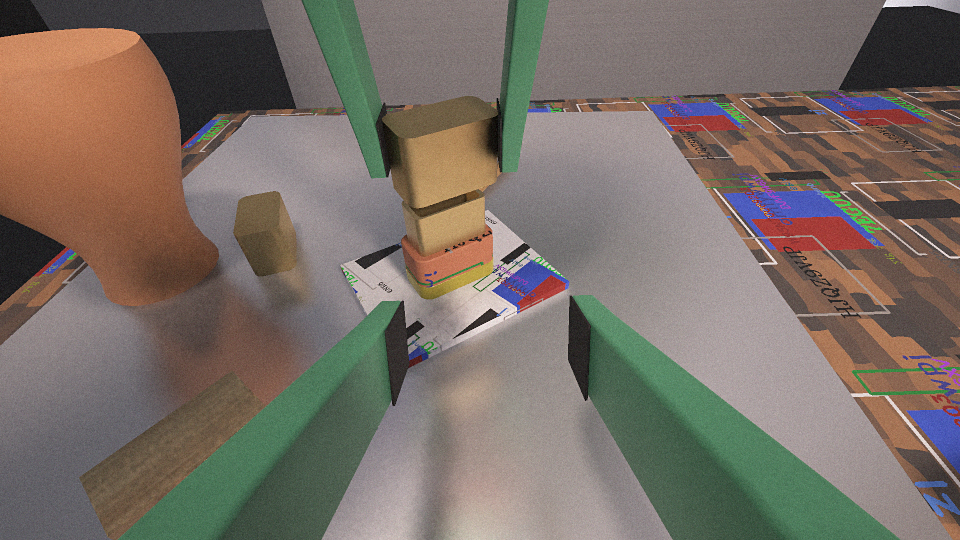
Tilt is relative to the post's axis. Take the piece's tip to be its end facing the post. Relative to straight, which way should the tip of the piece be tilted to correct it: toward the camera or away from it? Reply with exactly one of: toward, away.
toward
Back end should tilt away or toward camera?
away
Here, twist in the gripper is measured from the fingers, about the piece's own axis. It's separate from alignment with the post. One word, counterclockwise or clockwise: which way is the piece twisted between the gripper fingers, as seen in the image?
counterclockwise
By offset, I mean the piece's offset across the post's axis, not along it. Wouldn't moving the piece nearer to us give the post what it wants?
No
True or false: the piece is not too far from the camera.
True
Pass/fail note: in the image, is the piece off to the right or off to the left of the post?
Off to the right
